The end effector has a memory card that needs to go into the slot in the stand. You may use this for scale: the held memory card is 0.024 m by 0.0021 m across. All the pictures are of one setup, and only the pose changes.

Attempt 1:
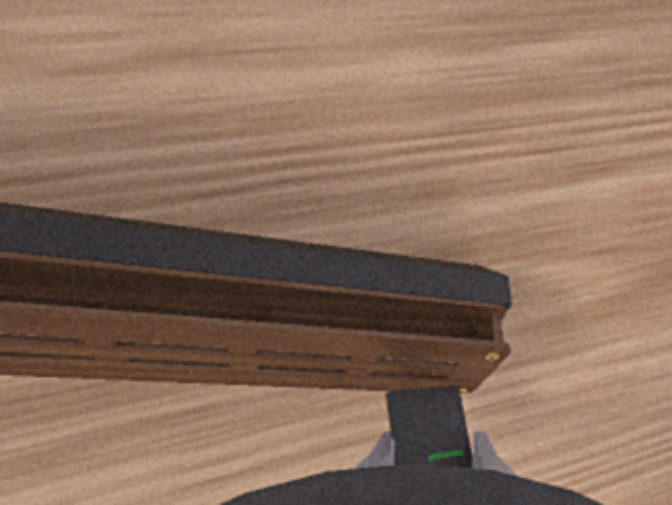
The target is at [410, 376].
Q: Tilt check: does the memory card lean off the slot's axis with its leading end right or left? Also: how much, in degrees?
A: 7 deg left
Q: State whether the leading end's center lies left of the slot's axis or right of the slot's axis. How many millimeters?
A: 3.7 mm right
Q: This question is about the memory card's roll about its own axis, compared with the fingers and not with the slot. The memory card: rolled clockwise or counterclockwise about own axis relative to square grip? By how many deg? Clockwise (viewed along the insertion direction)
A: 17 deg clockwise

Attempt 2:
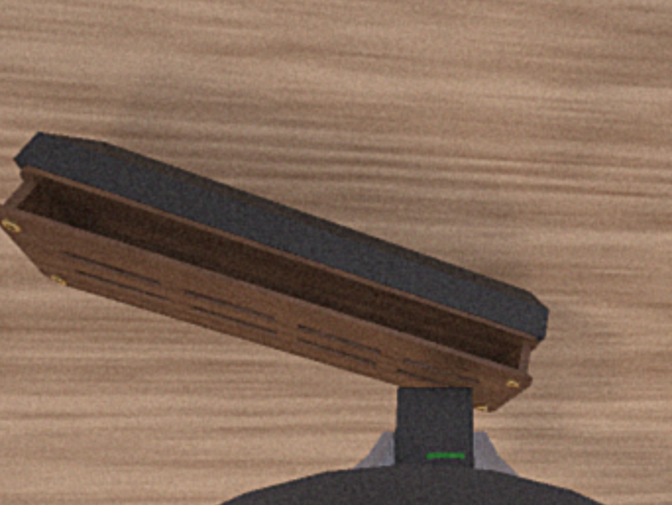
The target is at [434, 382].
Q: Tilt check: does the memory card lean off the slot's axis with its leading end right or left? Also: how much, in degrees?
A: 13 deg left
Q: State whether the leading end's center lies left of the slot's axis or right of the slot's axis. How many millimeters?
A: 0.8 mm right
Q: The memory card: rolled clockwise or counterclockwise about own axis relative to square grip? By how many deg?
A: 0 deg

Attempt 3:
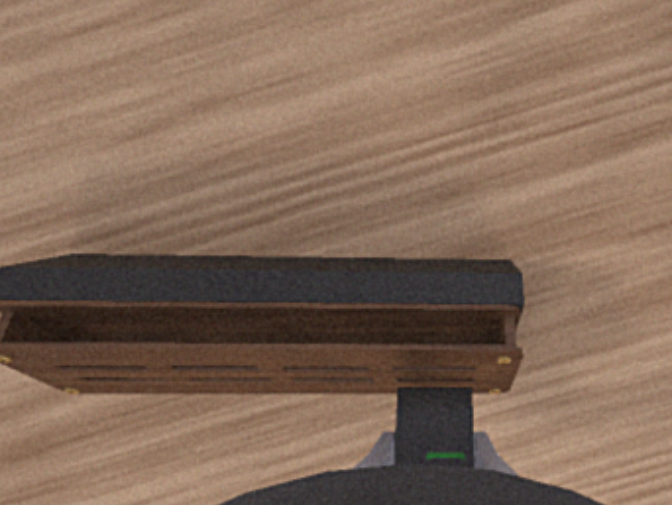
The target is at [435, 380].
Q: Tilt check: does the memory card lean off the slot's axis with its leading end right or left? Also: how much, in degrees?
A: 0 deg
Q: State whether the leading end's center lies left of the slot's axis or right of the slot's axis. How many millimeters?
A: 0.0 mm
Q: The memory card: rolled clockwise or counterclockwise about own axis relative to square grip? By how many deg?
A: 0 deg

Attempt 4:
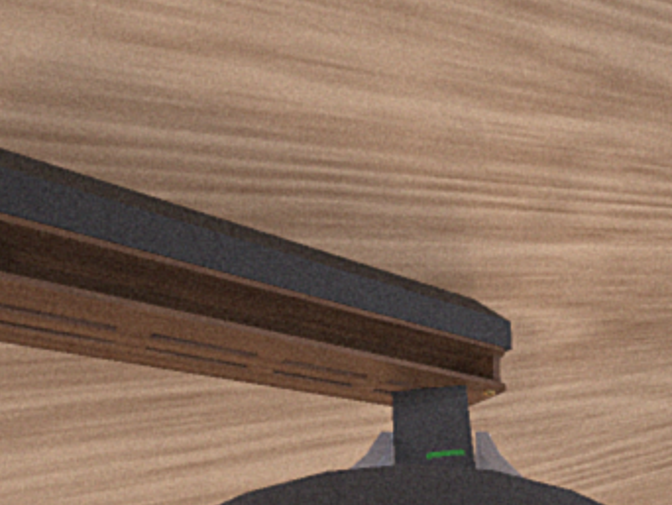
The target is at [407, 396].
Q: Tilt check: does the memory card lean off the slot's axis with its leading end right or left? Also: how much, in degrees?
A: 5 deg left
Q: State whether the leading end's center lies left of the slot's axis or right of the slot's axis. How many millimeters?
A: 7.0 mm right
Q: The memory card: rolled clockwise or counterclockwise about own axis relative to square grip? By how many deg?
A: 0 deg

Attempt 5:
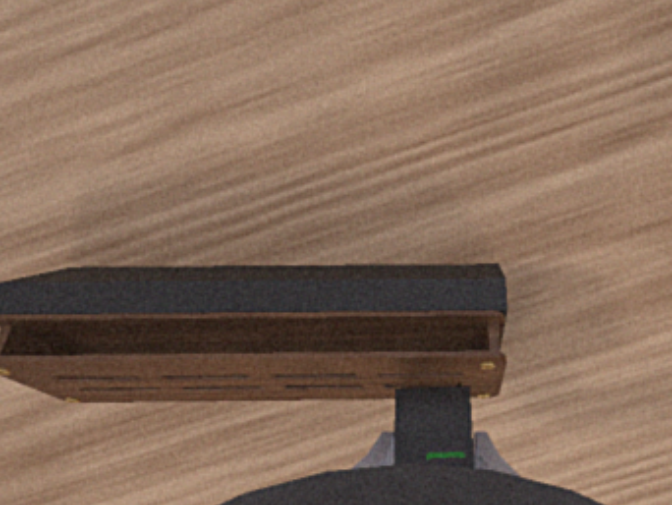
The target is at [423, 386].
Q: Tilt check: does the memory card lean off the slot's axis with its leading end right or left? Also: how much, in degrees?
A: 2 deg left
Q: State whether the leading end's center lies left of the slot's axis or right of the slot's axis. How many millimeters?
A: 3.0 mm right
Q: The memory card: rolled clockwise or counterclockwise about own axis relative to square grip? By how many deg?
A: 0 deg
